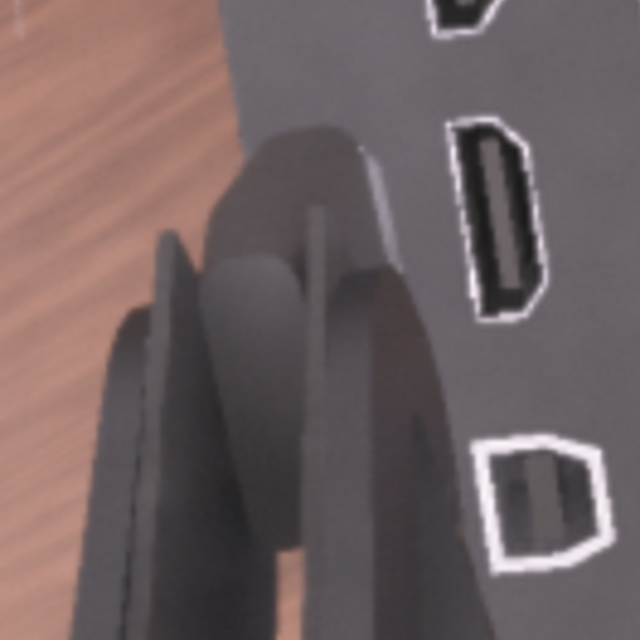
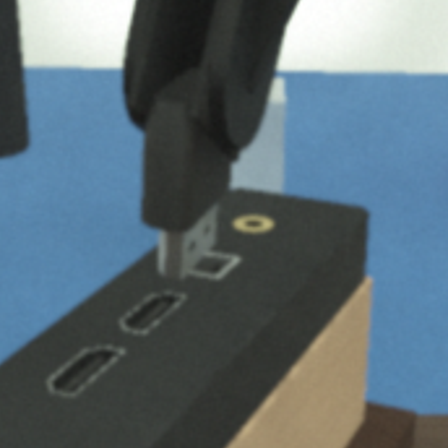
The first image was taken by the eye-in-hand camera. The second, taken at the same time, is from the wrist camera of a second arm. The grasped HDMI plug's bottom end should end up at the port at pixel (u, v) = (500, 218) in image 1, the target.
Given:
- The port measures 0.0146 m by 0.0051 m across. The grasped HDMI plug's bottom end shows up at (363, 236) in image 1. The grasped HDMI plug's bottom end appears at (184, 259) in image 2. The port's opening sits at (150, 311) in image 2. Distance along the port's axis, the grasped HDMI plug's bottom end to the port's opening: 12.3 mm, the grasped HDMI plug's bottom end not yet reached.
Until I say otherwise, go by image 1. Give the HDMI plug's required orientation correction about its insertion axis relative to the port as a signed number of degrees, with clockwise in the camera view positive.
4°
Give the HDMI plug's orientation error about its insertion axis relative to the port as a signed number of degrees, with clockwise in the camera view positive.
-4°
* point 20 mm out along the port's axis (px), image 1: (491, 329)
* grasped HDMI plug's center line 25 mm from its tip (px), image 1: (282, 387)
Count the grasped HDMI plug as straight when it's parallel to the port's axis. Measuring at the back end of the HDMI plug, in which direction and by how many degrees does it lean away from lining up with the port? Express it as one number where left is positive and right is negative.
+6°
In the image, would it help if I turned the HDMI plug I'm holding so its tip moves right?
No
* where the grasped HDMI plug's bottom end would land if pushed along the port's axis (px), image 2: (186, 331)
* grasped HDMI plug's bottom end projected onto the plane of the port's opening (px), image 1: (378, 175)
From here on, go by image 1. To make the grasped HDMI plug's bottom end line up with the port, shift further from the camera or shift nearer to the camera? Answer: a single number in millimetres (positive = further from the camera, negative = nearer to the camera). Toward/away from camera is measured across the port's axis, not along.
1
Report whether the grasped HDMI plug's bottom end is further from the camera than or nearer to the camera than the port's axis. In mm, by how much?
nearer, 1 mm
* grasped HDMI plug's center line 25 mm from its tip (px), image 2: (192, 100)
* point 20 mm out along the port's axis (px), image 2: (145, 194)
